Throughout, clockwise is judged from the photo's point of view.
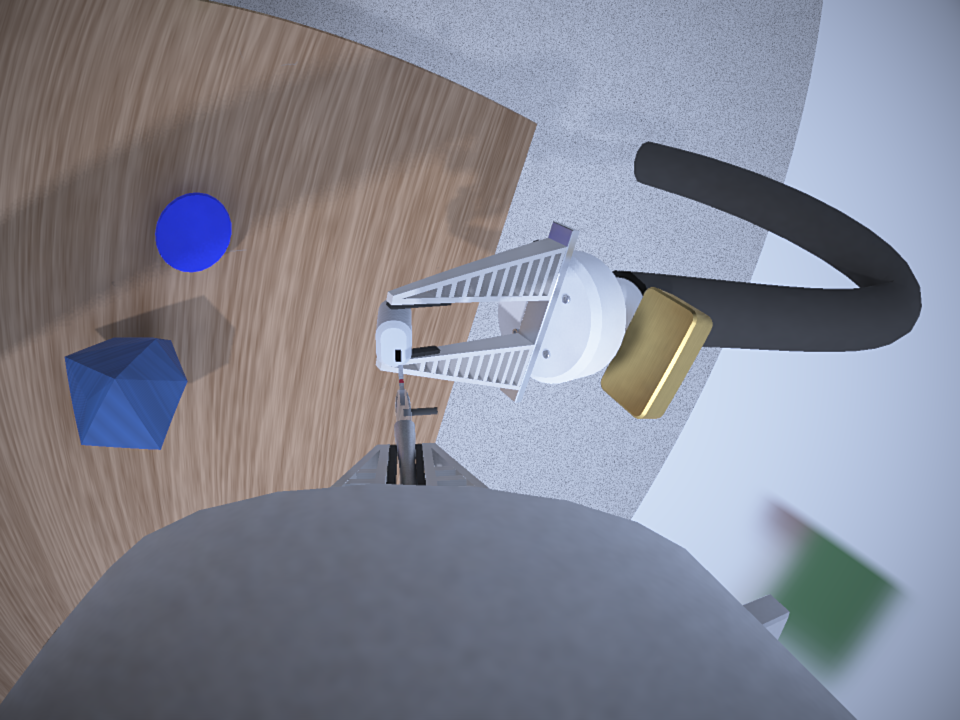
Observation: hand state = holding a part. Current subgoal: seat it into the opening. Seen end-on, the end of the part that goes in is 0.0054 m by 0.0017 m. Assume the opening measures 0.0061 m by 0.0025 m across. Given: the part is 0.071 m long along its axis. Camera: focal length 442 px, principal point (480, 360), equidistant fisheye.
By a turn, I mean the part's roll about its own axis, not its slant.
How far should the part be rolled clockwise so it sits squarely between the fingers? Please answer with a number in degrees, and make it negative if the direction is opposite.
0
